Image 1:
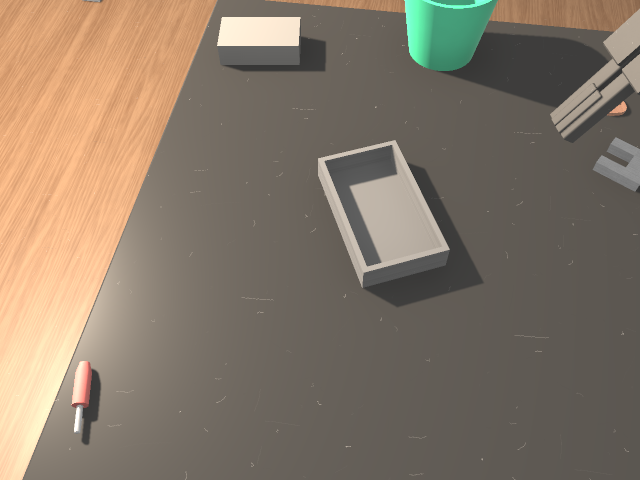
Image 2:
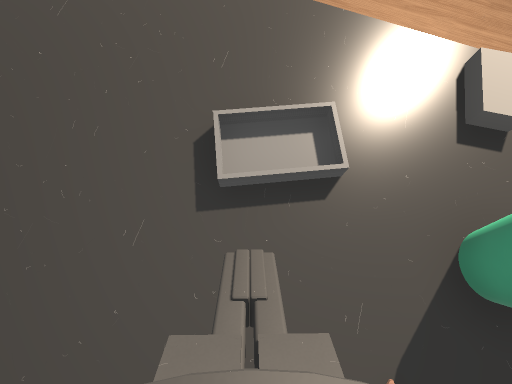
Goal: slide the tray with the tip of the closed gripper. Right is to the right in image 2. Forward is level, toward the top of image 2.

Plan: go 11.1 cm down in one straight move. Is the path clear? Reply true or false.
false
